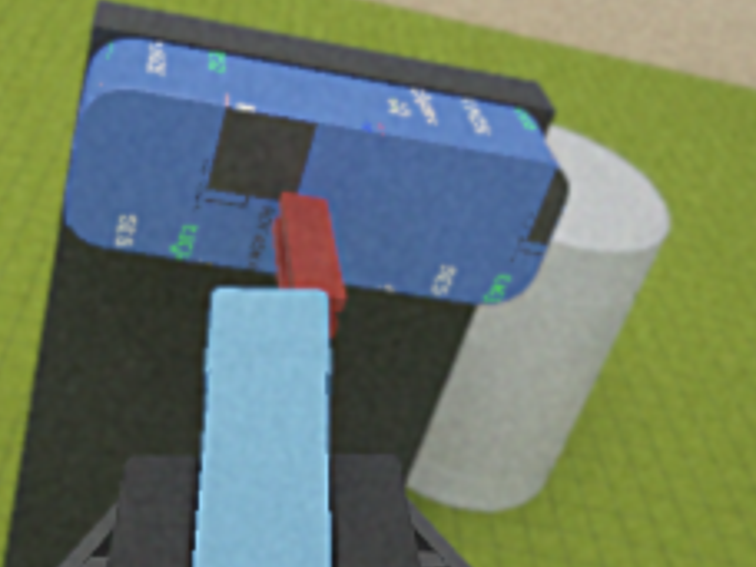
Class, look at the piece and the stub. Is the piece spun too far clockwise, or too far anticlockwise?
anticlockwise

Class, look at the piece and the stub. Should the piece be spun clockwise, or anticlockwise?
clockwise

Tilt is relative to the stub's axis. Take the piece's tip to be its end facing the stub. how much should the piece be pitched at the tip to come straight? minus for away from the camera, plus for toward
-8.0°

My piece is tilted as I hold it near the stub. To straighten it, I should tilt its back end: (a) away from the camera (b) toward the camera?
b

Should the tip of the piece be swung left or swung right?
It should be swung left.

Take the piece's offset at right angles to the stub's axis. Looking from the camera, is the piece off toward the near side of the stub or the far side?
Near side

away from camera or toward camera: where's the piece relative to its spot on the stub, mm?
toward camera, 8.8 mm

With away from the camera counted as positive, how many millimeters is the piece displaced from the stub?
-8.8 mm

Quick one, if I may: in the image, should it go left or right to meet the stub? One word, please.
right

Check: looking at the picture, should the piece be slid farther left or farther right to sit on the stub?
Farther right
